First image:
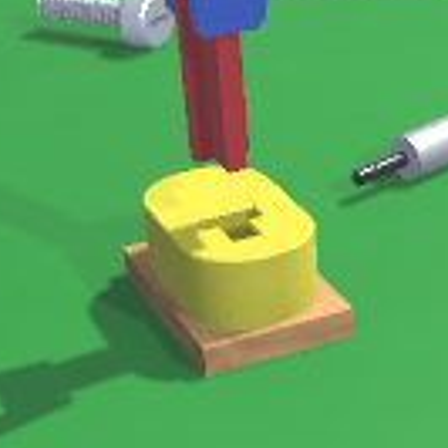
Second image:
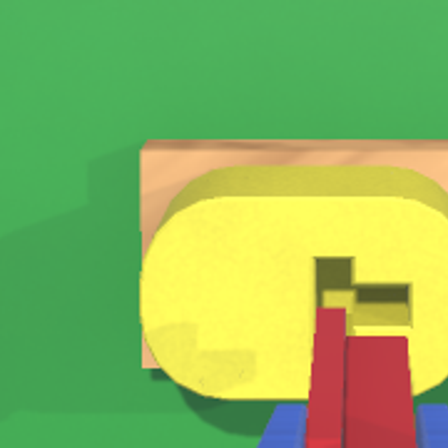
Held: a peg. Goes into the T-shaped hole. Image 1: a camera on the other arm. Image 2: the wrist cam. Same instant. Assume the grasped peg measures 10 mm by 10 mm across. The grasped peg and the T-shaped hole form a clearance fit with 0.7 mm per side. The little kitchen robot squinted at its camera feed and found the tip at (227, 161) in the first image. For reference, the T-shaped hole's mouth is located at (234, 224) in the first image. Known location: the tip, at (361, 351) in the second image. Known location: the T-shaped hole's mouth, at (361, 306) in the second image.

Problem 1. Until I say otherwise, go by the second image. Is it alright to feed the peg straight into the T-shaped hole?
Yes. It's lined up and straight, so guide it straight in.
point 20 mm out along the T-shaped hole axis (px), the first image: (224, 119)
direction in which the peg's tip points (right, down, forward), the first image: [0.08, 0.84, 0.53]
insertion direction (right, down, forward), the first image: [0.08, 0.84, 0.53]
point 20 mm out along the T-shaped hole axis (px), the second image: (361, 379)
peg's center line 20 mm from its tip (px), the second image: (361, 438)
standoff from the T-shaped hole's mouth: 12.4 mm
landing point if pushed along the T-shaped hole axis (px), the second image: (361, 309)
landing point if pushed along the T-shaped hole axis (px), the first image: (233, 225)
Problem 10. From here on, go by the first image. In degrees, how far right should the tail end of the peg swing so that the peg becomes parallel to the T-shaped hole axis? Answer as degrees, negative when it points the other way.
0
